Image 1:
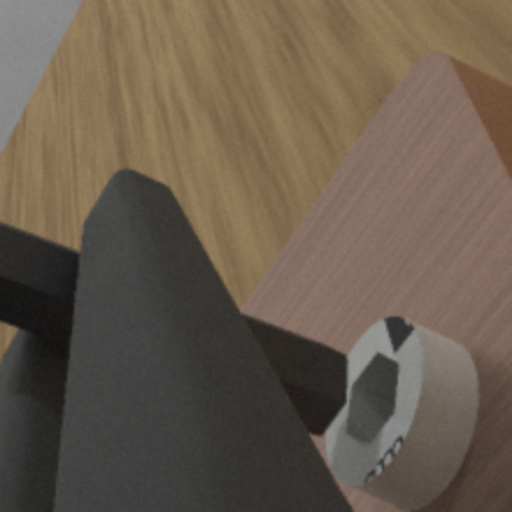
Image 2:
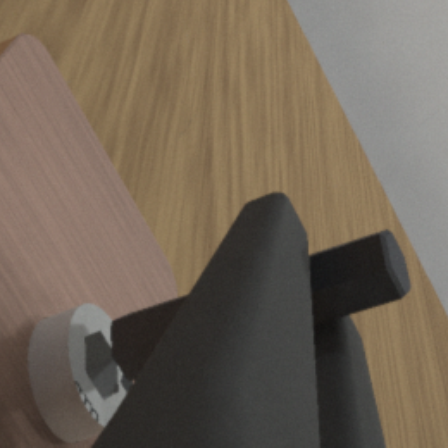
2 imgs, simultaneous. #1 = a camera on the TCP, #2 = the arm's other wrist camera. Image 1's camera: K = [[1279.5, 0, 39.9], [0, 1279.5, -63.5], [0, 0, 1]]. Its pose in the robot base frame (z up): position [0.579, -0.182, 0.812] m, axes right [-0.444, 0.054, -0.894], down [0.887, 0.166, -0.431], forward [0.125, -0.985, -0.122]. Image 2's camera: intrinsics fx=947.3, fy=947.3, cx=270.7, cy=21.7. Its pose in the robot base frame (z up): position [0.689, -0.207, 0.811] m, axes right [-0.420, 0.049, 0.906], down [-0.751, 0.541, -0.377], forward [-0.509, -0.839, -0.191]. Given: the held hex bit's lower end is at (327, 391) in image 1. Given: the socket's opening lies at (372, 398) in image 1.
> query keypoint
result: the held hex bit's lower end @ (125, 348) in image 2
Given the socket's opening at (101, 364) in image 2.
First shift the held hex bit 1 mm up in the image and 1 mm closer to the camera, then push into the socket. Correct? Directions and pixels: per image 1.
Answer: Not yet. Swing the held hex bit's back end 3.3° up in the image and 3.4° farther from the camera, pivoting on its tip. Then make that move, and slide it straight in.
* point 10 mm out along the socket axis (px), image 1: (264, 350)
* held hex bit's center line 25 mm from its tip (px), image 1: (50, 288)
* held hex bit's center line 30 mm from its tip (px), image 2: (372, 270)
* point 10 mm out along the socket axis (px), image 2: (180, 336)
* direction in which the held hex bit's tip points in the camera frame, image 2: [-0.89, 0.36, 0.27]
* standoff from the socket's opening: 4 mm
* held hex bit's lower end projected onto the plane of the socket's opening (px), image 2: (97, 357)
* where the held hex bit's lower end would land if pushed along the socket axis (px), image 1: (365, 408)
